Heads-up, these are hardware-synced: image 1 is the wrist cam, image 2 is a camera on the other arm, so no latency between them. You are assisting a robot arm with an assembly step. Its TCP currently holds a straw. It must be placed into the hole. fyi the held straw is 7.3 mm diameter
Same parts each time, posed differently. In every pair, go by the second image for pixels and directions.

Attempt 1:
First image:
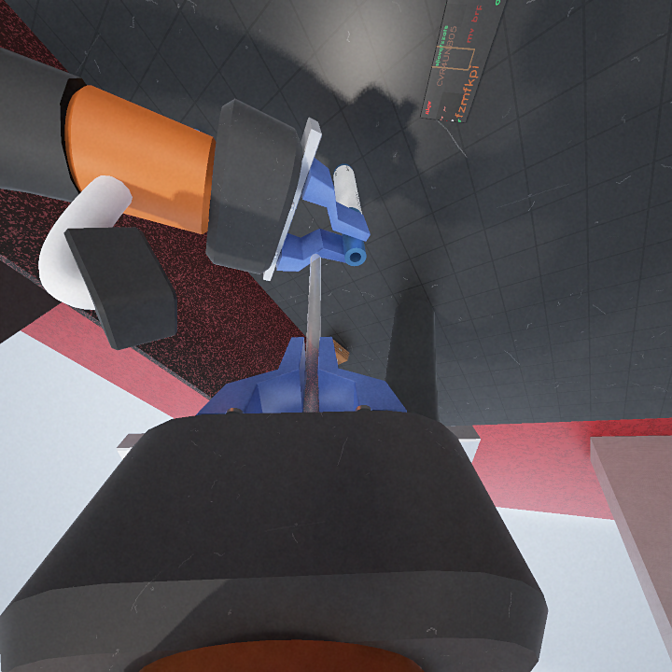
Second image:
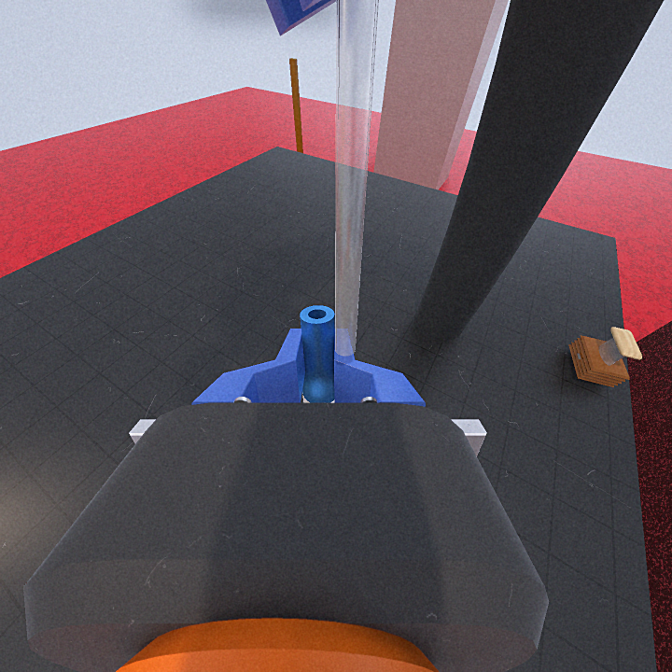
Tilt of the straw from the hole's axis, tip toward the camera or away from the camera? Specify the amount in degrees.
0.9° away
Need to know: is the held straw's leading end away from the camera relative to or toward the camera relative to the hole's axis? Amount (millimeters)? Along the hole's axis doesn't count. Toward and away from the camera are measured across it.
24.8 mm toward
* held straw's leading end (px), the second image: (345, 349)
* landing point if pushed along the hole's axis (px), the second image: (345, 350)
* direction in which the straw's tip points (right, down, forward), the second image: [-0.01, 0.80, 0.61]

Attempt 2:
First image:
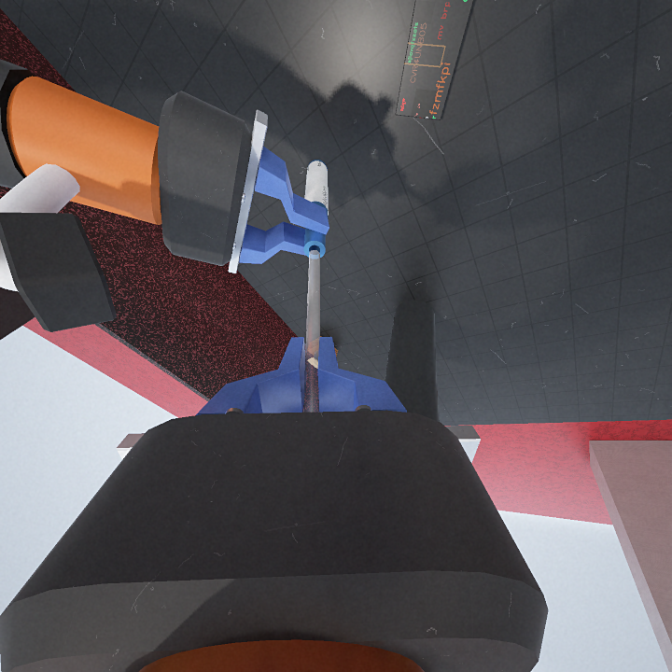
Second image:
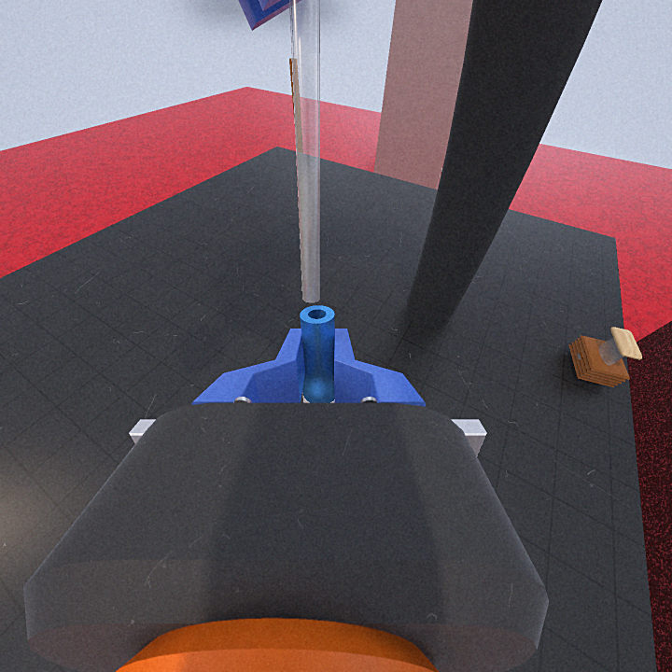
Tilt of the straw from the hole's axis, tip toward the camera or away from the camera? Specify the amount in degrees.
1.2° toward
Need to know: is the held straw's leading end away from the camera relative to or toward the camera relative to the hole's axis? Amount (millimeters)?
0.4 mm toward
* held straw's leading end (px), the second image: (311, 298)
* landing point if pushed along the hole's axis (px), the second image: (312, 314)
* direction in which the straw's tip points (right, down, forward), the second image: [-0.03, 0.82, 0.57]

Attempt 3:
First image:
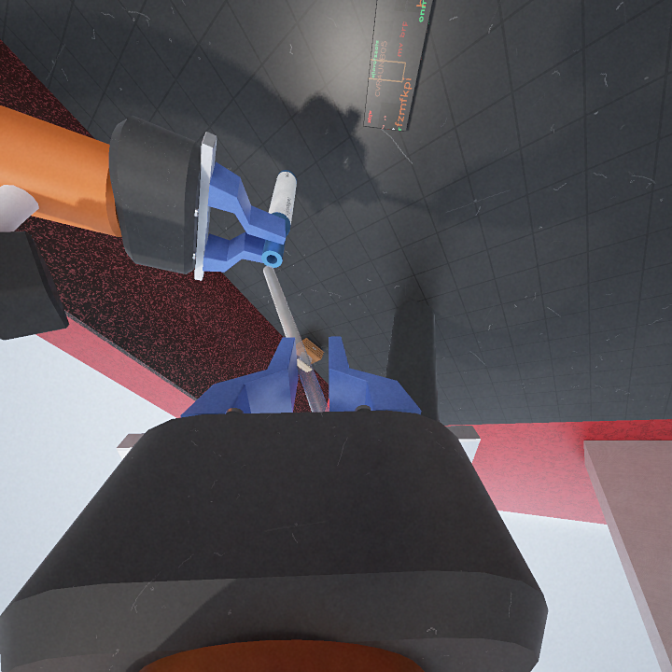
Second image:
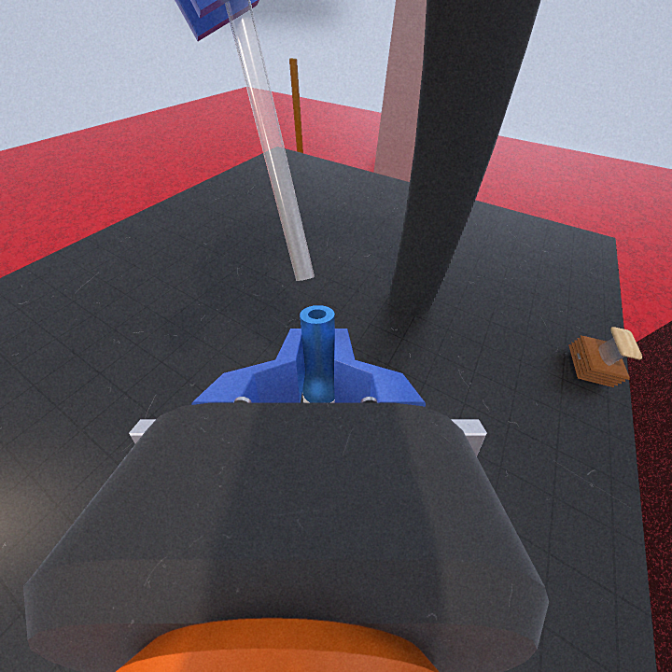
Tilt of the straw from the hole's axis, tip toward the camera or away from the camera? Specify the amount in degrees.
17.5° toward
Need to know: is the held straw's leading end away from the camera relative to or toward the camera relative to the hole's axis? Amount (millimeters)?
0.9 mm toward
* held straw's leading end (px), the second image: (305, 278)
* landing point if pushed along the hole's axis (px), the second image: (308, 315)
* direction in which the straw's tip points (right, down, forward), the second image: [0.20, 0.92, 0.34]

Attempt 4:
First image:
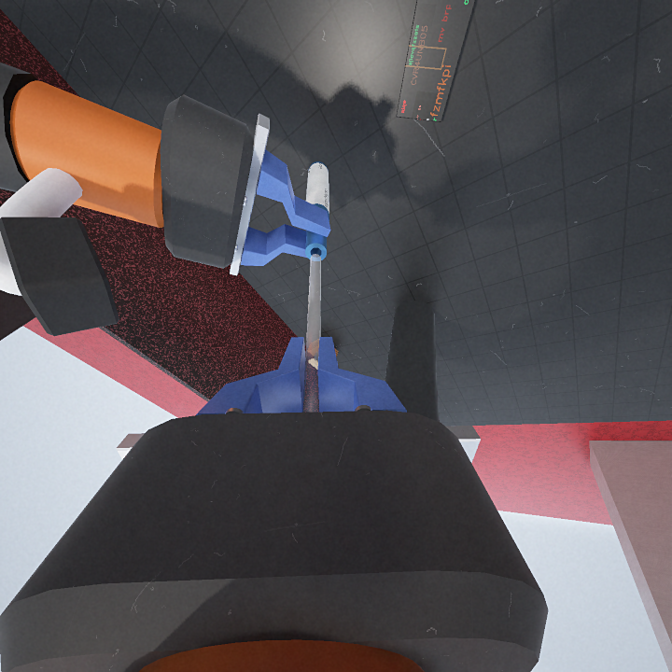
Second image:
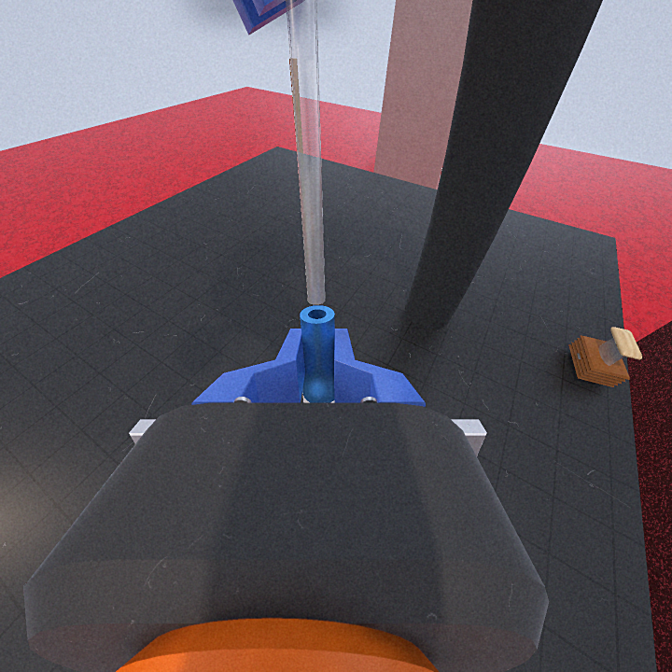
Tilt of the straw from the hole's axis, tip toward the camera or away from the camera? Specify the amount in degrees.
0.0°
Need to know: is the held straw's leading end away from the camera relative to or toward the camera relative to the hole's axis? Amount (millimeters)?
0.0 mm
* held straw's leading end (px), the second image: (316, 300)
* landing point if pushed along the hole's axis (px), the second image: (317, 314)
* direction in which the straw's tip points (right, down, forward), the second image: [0.00, 0.80, 0.59]

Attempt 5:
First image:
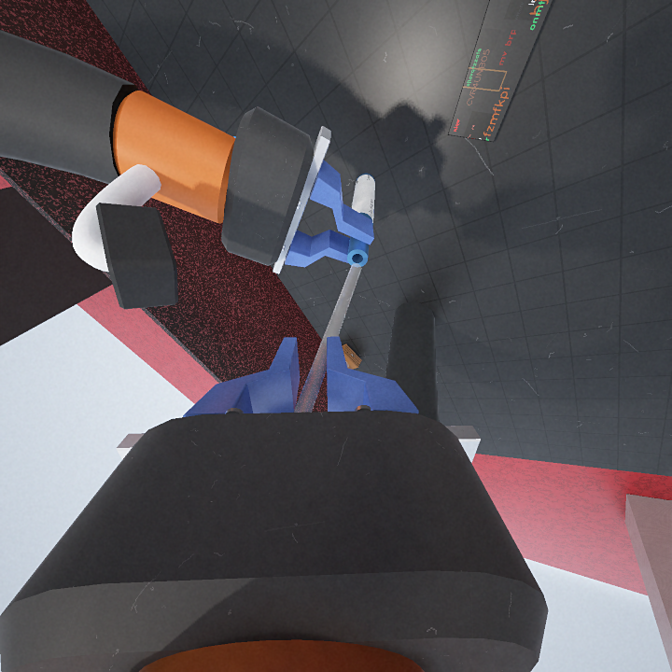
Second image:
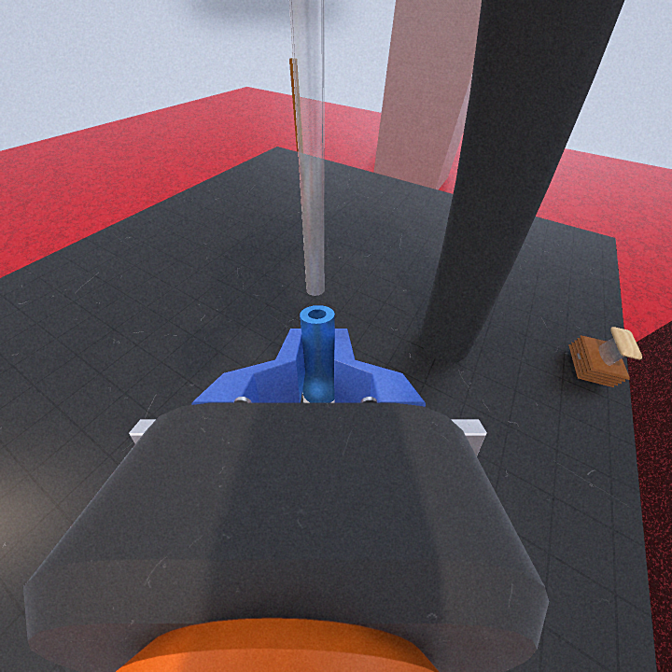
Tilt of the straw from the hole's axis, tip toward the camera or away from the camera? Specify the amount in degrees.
8.7° away
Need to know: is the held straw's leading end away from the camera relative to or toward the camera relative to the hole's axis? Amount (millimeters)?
0.1 mm toward
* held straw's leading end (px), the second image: (315, 290)
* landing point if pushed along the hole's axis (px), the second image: (316, 314)
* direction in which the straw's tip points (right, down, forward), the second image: [-0.03, 0.71, 0.71]
